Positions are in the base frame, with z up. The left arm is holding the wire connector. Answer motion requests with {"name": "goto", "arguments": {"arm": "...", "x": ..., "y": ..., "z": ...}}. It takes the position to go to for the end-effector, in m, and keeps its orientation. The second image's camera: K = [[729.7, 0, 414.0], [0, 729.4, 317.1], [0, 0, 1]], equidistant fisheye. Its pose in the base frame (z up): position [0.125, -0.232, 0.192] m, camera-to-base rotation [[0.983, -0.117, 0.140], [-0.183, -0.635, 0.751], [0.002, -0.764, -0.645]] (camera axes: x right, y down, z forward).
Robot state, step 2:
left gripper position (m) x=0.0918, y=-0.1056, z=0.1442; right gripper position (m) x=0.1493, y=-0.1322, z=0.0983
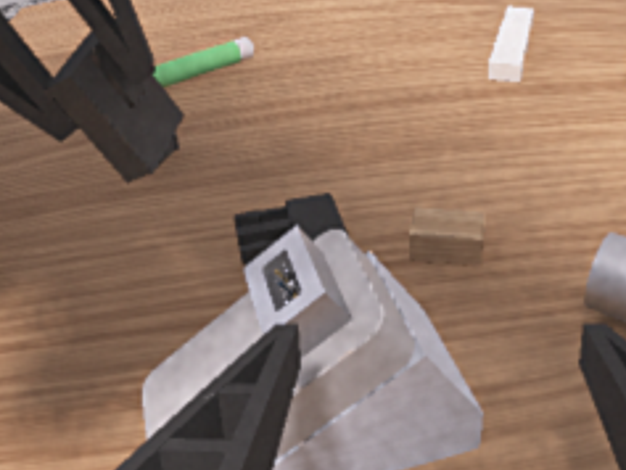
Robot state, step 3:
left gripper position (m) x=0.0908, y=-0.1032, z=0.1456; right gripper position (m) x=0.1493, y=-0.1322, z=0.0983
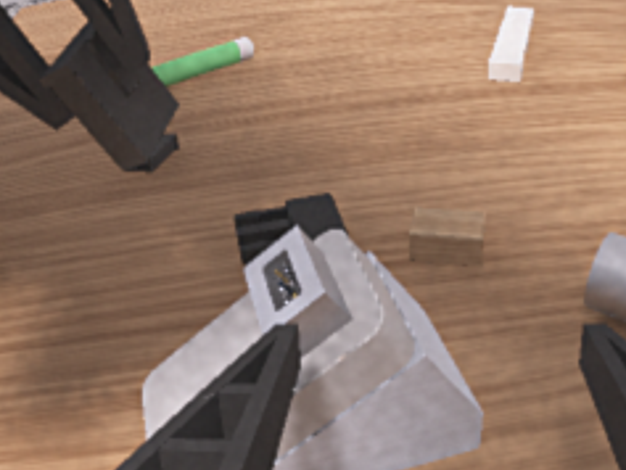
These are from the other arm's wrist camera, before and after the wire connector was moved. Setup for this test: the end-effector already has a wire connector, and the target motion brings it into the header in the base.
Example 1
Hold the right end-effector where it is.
{"name": "goto", "arguments": {"arm": "right", "x": 0.1493, "y": -0.1322, "z": 0.0983}}
